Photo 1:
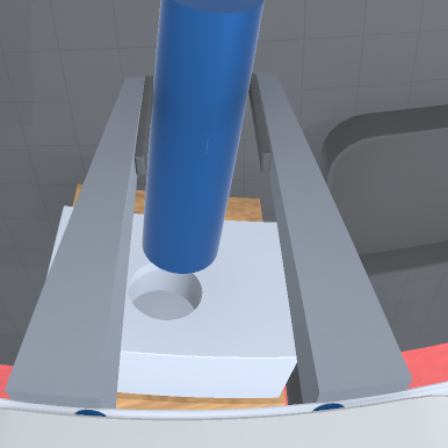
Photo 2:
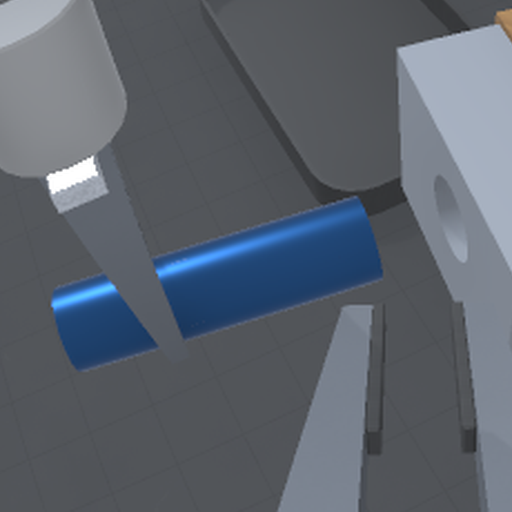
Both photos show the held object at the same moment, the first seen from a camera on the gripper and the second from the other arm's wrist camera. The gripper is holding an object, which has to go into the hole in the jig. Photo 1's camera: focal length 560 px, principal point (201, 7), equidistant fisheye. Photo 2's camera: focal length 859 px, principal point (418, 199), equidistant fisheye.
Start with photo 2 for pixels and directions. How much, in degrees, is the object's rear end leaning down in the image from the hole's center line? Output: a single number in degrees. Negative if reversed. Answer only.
+1

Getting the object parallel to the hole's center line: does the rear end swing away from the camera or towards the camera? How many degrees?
Towards, 1°

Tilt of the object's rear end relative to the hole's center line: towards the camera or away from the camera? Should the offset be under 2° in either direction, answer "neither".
neither

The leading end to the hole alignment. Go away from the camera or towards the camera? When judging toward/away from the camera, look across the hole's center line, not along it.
Towards

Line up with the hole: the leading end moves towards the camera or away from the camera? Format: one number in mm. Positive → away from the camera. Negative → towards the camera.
-4
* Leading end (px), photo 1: (180, 244)
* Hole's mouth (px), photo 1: (165, 290)
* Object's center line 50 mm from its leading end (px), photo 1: (193, 142)
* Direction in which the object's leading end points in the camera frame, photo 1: [-0.11, 0.91, 0.41]
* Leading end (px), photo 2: (368, 238)
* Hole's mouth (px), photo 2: (450, 218)
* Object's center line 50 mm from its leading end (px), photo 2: (221, 283)
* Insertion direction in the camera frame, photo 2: [0.94, -0.27, 0.20]
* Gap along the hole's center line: 27 mm
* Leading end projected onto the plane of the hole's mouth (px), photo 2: (446, 214)
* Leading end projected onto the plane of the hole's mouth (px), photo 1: (174, 285)

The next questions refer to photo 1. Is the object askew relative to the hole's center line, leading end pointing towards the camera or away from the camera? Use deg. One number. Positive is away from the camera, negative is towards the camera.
-1

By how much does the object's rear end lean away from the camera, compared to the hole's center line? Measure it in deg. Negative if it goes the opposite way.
+1

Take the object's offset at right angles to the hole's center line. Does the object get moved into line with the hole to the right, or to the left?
left

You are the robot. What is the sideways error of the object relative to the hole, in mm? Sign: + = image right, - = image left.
+4 mm
